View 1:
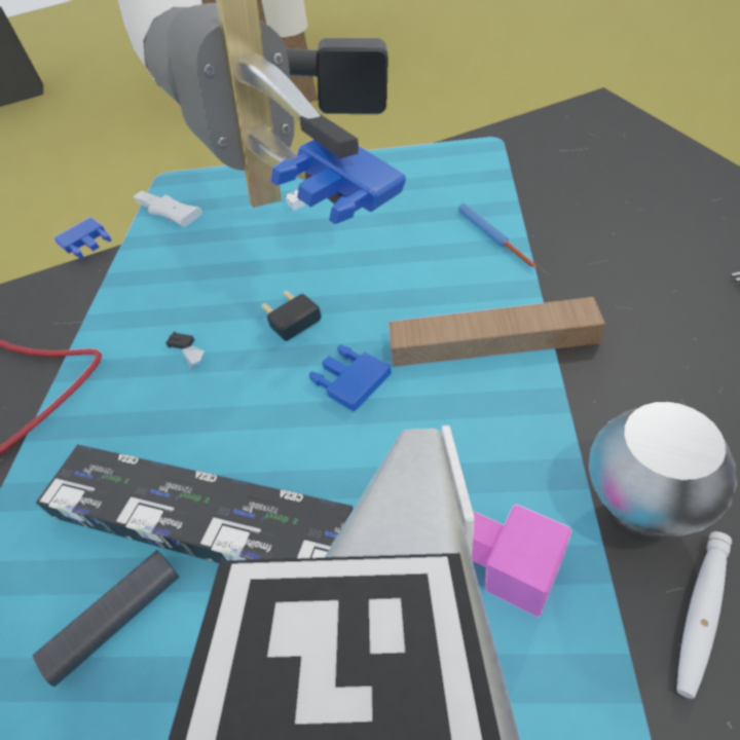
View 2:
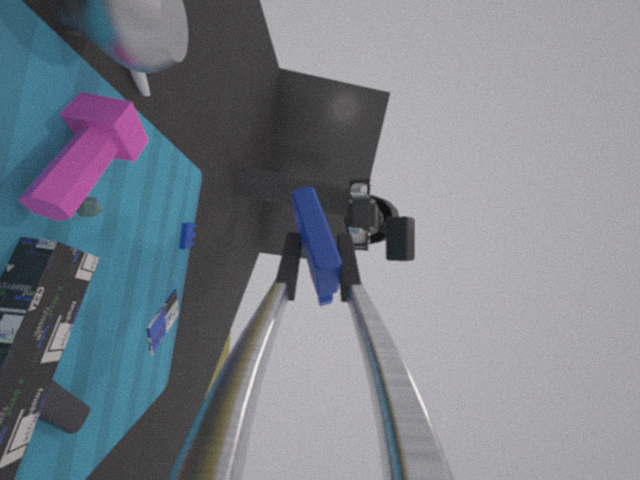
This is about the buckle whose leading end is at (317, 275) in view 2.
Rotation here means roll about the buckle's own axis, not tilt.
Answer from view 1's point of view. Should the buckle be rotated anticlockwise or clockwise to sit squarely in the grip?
Anticlockwise

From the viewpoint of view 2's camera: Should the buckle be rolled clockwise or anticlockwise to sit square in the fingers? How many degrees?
17° clockwise

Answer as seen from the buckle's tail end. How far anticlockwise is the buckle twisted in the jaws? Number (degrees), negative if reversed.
17

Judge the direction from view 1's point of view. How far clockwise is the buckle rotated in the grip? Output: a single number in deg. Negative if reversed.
17
